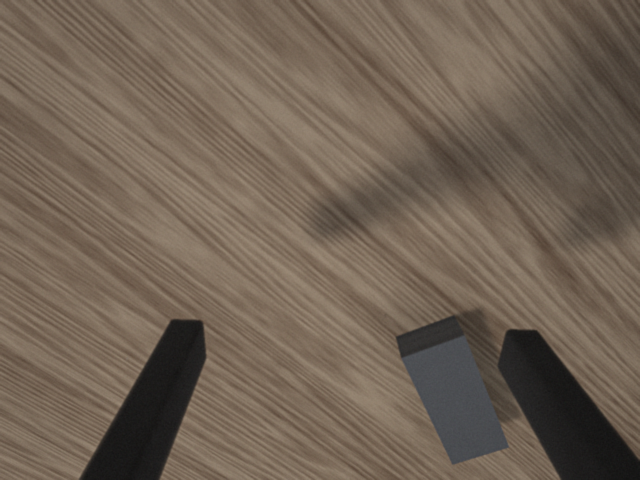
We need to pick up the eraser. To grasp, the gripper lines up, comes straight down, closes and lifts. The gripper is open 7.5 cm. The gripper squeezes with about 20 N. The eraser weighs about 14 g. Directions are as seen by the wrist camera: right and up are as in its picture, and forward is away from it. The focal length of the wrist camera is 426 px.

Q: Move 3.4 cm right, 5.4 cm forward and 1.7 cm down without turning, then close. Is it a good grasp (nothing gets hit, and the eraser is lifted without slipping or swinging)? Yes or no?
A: Yes

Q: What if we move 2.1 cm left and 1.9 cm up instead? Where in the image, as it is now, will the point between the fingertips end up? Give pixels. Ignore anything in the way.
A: (271, 266)

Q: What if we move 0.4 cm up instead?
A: (353, 327)
